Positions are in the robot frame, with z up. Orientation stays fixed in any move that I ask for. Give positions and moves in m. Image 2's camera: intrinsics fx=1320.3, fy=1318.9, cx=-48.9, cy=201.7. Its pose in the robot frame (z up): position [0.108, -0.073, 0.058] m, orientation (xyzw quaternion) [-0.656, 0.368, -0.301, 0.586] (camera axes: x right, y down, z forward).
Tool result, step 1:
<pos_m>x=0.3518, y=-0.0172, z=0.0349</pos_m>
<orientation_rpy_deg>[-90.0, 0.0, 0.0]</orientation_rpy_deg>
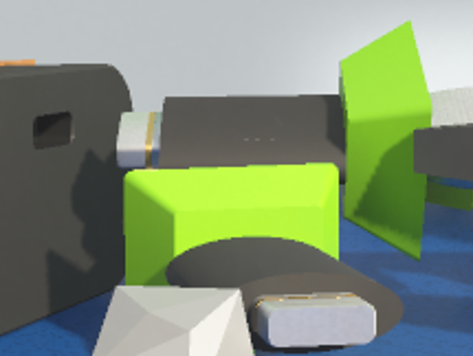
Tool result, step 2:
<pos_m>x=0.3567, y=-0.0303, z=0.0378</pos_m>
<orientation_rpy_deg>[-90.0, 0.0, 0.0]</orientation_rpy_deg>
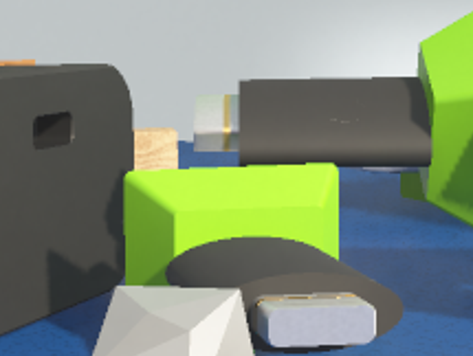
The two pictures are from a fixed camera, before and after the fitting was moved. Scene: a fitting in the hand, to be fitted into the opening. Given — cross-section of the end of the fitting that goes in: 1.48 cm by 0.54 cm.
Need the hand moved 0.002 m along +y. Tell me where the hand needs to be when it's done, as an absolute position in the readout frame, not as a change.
x=0.3567, y=-0.0283, z=0.0378
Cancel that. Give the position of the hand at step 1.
x=0.3518, y=-0.0172, z=0.0349
